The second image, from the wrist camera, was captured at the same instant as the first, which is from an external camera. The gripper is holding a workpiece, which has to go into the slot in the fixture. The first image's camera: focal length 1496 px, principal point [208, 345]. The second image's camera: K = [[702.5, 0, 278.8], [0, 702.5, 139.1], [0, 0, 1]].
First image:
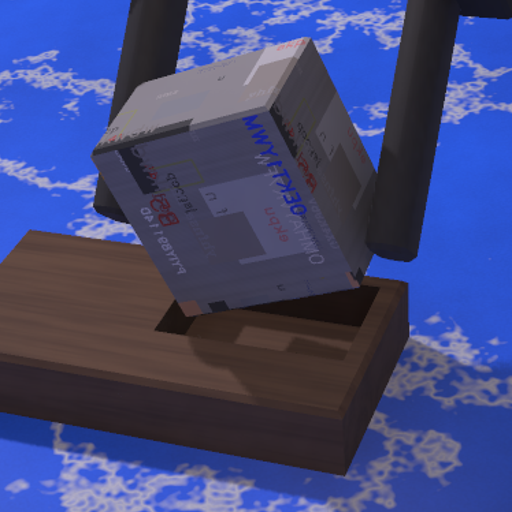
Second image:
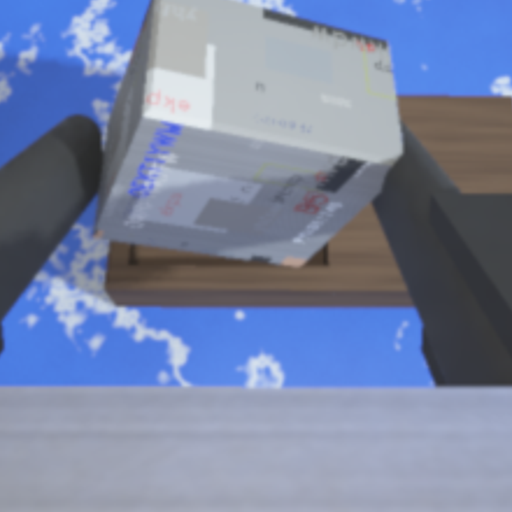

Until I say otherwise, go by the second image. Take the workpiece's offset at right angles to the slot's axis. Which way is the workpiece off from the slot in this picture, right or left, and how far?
Left, 6.2 mm
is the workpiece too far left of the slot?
yes
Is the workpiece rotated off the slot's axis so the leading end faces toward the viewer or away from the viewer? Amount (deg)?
Toward, 1°
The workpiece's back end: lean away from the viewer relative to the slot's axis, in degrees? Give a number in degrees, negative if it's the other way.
1
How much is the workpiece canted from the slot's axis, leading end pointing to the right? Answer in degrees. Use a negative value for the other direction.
-21
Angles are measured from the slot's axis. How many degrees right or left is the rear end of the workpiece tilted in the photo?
21° right.
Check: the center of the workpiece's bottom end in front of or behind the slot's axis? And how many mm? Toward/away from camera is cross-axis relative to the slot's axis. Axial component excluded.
In front, 1.1 mm
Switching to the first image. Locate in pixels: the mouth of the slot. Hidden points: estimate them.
[267, 308]
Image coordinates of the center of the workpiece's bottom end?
[290, 265]
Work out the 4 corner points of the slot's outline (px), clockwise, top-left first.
[199, 262], [380, 287], [343, 360], [153, 330]
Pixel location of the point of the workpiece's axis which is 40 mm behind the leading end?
[215, 126]
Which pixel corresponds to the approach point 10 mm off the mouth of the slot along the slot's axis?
[265, 274]
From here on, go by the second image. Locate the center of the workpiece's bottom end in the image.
[202, 195]
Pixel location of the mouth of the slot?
[230, 206]
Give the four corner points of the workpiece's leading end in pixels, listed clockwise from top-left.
[111, 126], [290, 160], [294, 264], [96, 236]
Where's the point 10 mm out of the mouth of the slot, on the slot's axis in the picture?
[228, 190]
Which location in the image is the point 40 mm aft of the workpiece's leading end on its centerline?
[264, 98]
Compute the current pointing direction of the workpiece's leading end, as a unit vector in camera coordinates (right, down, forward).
[-0.37, 0.51, 0.78]
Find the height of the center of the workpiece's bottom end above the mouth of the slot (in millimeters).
12.0 mm
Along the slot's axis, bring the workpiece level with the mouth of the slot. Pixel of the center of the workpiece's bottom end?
[206, 214]
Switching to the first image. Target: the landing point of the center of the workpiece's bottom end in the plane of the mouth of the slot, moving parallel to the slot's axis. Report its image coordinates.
[293, 307]
